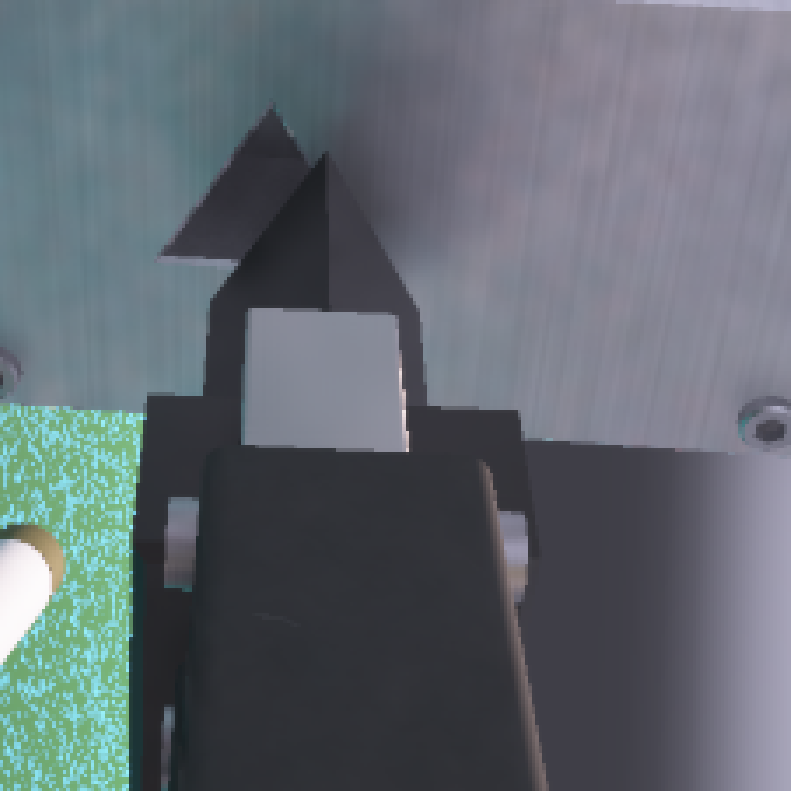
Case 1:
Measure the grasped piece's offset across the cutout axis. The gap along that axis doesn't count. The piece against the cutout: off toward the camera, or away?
away
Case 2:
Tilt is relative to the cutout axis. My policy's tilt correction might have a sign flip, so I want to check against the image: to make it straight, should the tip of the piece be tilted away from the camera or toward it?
The tip should be tilted toward the camera.
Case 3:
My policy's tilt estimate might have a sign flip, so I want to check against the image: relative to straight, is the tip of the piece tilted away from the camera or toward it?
The tip is tilted away from the camera.
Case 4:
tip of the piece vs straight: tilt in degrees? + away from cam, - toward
+3°
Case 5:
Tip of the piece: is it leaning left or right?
Left.
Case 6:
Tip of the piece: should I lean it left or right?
Right.
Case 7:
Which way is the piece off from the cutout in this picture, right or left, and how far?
Right, 5 mm
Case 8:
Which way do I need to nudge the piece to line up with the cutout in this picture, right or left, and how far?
Left, 5 mm
